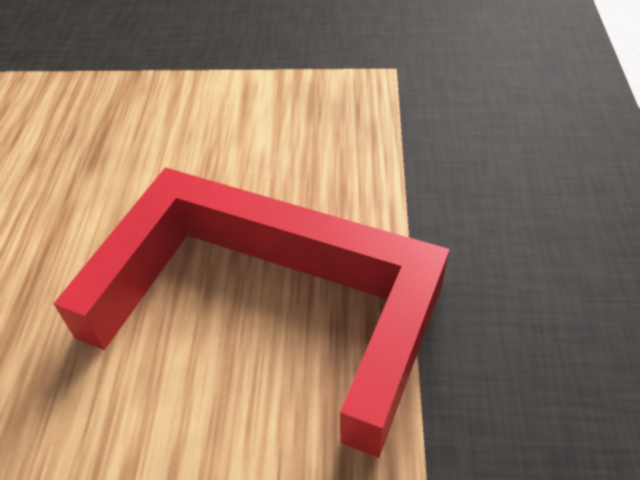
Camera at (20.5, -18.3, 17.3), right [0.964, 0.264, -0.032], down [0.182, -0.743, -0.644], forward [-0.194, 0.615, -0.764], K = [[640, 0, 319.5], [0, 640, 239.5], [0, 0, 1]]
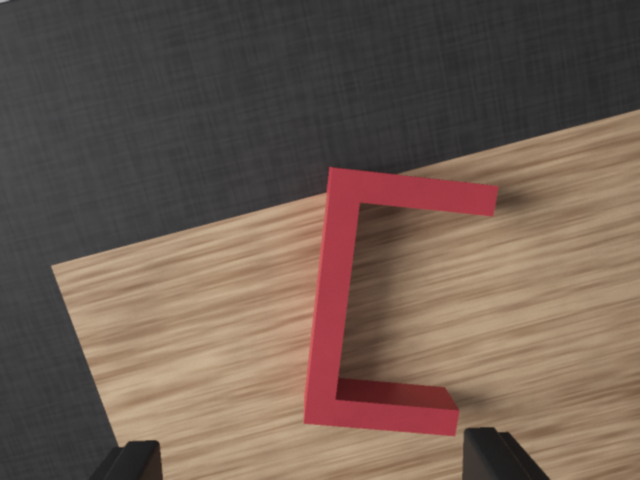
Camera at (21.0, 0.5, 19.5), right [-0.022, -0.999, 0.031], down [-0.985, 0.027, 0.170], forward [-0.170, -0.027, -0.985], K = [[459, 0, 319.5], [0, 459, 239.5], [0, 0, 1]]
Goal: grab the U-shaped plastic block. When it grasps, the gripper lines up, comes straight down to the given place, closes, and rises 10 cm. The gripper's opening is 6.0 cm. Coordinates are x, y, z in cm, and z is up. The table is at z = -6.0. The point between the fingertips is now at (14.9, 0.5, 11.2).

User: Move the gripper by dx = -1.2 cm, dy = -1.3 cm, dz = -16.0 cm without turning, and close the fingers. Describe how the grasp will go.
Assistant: It's held firmly, and lifts cleanly.

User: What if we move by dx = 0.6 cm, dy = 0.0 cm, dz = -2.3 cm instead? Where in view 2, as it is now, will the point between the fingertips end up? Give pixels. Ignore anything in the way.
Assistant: (311, 380)

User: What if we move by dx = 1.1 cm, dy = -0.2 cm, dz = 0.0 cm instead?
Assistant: (325, 414)

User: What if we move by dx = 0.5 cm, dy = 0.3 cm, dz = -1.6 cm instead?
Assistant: (301, 399)

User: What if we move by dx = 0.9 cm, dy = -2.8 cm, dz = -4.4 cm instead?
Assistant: (404, 335)

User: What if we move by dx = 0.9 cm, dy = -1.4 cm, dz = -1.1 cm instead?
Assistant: (373, 391)

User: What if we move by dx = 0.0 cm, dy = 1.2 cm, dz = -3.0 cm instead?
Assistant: (264, 393)

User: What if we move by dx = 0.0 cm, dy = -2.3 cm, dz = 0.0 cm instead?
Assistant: (426, 460)
